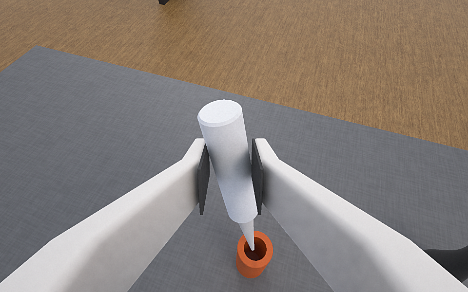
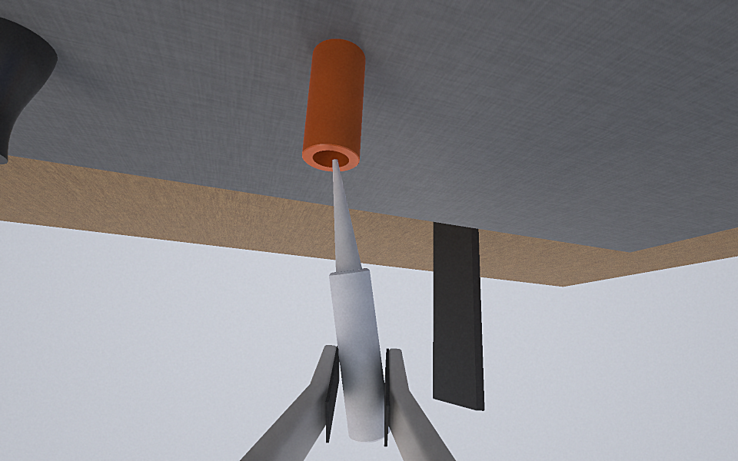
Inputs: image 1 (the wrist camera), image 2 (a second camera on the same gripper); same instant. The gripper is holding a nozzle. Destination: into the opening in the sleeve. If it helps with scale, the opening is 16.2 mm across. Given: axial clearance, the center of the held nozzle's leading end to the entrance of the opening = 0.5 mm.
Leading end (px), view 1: [252, 248]
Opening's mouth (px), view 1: [255, 248]
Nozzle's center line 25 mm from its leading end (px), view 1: [248, 231]
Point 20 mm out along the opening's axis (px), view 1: [257, 241]
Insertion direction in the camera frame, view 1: [0.00, 0.56, 0.83]
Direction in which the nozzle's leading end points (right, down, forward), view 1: [0.17, 0.73, 0.67]
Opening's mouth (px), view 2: [330, 159]
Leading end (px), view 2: [334, 160]
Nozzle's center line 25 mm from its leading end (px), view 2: [342, 215]
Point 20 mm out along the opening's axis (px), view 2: [327, 201]
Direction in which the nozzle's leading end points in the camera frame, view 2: [-0.13, -0.99, 0.06]
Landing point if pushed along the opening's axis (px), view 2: [335, 159]
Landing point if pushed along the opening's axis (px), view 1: [252, 249]

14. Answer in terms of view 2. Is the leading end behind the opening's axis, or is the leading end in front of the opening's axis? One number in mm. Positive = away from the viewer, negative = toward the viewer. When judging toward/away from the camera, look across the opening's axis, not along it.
-0.7

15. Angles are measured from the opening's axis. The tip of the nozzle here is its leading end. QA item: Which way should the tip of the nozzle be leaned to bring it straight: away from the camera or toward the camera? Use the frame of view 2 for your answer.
The tip should be leaned 12° away from the camera.

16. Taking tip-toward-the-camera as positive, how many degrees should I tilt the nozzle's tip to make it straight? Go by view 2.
-12 degrees

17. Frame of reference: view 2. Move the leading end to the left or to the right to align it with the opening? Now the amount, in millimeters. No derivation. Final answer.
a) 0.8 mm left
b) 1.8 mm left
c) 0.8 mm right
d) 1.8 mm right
b

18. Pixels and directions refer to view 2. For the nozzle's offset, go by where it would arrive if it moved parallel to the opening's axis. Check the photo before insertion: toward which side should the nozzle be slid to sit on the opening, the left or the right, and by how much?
The left, 1.8 mm

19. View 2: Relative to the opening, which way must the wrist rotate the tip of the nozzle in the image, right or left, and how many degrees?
Right, 12 degrees

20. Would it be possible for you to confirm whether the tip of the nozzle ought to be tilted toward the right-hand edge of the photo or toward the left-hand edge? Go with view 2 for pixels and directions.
It ought to be tilted toward the right-hand edge.

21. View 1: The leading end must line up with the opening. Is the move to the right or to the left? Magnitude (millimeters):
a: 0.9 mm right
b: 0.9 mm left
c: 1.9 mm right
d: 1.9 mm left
c

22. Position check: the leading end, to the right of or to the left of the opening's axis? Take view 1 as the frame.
Left
